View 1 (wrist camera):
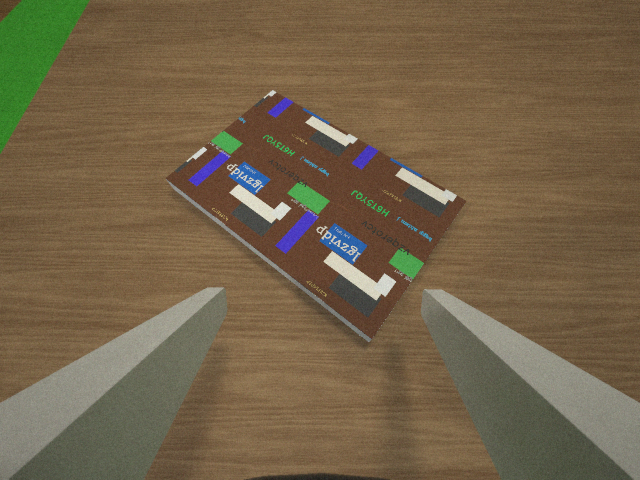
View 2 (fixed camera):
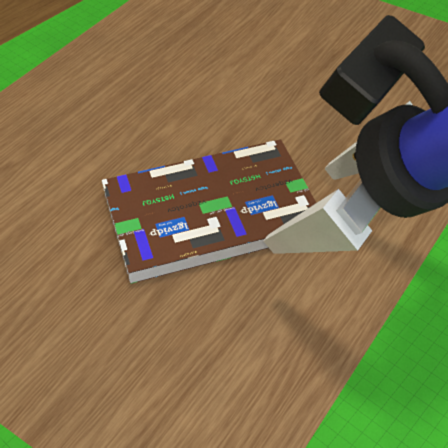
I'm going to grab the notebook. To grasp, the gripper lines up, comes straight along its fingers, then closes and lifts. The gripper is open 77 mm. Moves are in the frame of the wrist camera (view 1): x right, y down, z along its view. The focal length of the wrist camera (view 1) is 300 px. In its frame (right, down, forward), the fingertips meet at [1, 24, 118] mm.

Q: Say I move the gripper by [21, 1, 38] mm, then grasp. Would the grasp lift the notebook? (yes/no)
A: no

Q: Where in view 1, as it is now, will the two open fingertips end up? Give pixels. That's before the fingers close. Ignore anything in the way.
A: [289, 286] and [437, 287]

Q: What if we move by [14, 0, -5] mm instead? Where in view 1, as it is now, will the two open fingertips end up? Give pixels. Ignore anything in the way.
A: [259, 302] and [464, 304]

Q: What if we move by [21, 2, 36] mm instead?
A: [288, 289] and [438, 290]
